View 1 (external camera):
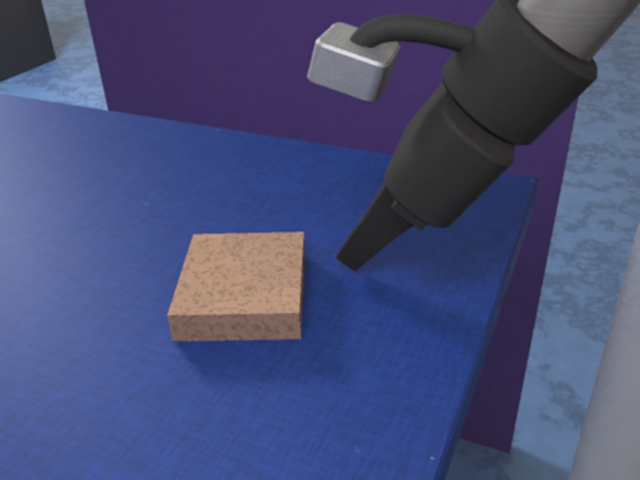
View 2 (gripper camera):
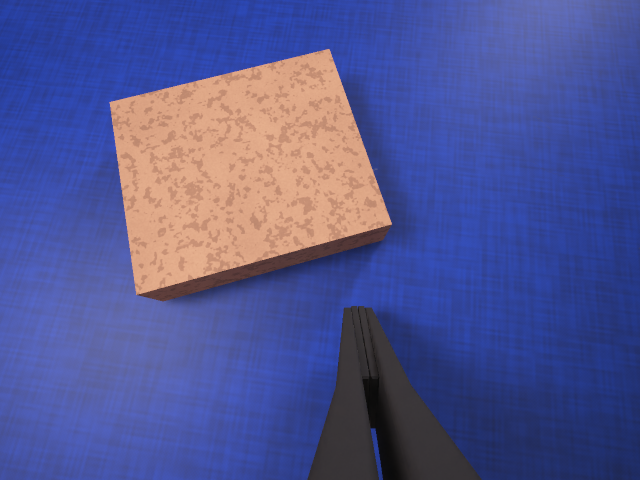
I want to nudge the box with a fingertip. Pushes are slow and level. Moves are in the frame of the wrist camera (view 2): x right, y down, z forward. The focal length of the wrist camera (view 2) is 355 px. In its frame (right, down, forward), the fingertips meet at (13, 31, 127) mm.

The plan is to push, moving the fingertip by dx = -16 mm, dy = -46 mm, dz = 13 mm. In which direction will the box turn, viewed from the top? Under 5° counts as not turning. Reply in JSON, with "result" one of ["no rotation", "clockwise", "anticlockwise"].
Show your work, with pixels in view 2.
The push goes from (357, 326) to (313, 201).
In view 2, it goes mostly up.
The center of mass is at (248, 172).
The push's line passes right of the center of mass.
Pushing up, right of the center of mass, turns it counterclockwise.
Answer: {"result": "anticlockwise"}
